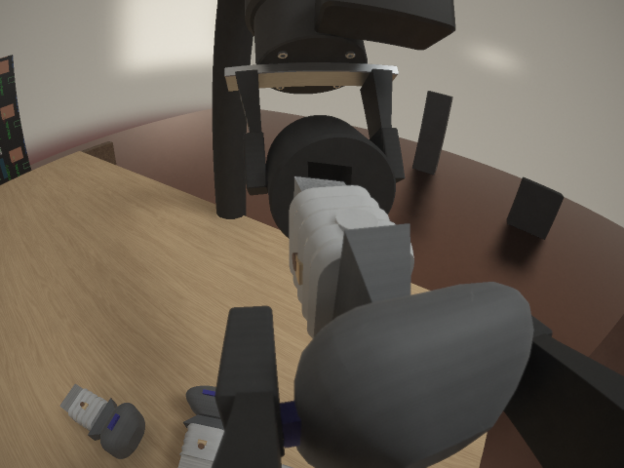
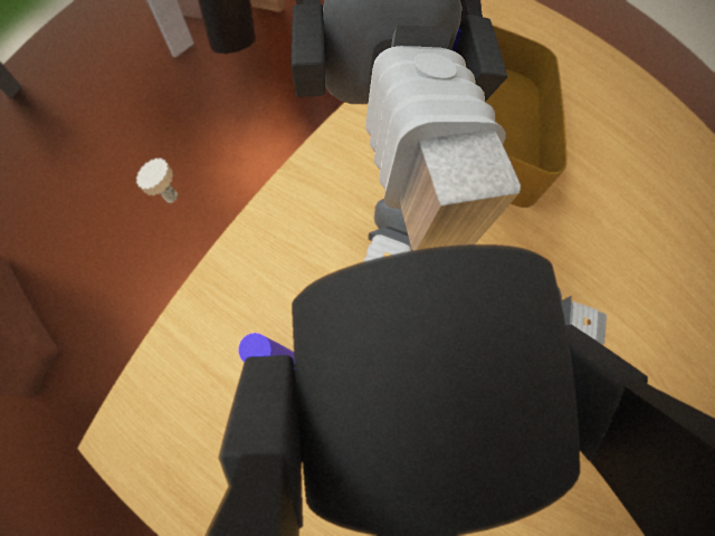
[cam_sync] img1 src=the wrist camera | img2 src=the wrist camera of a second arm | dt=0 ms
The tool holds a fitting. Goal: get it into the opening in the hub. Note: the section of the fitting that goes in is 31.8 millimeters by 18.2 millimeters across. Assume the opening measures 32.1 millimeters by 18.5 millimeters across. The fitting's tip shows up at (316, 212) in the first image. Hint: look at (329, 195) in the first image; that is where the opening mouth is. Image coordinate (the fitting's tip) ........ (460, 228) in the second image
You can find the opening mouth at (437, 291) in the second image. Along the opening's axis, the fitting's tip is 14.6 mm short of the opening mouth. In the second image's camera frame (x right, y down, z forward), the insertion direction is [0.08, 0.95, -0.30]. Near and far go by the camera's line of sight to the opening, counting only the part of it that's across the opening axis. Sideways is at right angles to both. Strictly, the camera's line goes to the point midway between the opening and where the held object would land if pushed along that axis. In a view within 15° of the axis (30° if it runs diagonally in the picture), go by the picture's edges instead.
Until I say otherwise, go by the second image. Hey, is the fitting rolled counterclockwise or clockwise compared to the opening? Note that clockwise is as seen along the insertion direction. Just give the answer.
Clockwise

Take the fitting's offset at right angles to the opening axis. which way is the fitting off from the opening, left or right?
right

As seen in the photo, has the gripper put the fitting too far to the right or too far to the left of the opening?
It has put it too far to the right.

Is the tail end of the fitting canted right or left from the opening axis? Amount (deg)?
4° left

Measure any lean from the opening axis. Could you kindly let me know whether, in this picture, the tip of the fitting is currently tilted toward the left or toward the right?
The tip is tilted toward the right.

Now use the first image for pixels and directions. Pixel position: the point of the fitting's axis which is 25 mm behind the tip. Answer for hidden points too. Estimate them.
(336, 251)

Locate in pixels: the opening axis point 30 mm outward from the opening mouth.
(348, 234)

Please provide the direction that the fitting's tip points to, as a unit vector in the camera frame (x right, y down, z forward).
[-0.21, -0.58, 0.79]

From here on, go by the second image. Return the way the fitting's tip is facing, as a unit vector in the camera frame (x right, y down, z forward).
[0.15, 0.94, -0.31]

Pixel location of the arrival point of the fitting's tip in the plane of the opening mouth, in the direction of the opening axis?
(472, 287)

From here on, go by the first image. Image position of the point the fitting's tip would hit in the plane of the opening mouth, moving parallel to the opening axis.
(310, 195)
